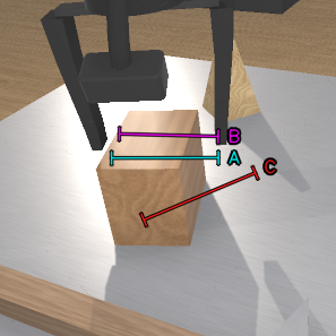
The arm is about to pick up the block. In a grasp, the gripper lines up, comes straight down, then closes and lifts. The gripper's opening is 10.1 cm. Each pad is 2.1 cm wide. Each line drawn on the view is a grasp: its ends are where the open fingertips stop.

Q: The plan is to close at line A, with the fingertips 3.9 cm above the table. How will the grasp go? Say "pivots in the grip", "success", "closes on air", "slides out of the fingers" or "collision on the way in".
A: success
